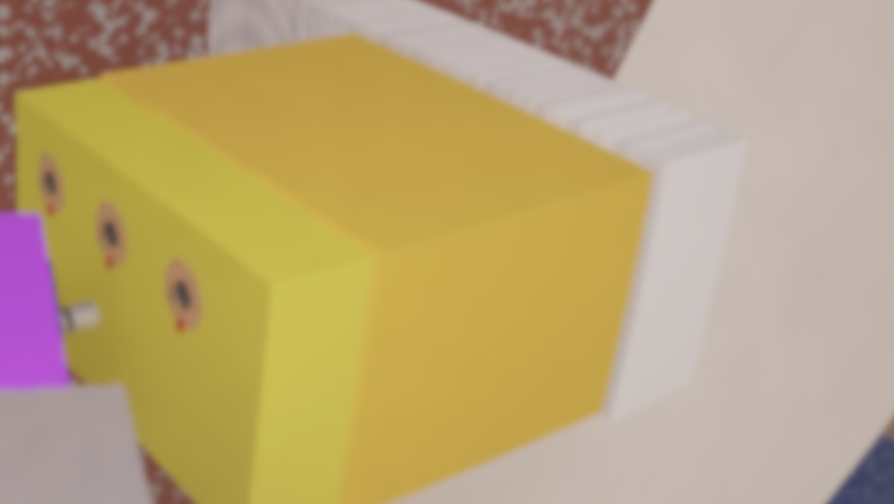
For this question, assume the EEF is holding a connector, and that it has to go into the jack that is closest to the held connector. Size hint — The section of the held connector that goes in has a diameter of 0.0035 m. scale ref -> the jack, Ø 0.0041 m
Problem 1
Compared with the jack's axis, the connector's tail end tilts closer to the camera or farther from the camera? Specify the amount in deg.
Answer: Hard to tell from this view: probably between 25° closer and 12° farther. A closer look or another angle would help.

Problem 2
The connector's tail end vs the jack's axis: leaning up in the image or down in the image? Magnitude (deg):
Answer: Unclear from this view: probably between 5° up and 24° down. A closer look or another angle would help.

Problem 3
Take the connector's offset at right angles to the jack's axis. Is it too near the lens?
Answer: No

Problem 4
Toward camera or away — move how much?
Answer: 3.7 mm toward the camera.
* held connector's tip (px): x=95, y=312
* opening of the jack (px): x=183, y=294
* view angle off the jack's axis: 62°
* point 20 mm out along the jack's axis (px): x=51, y=328
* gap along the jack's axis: 1.17 cm
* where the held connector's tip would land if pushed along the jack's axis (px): x=170, y=293
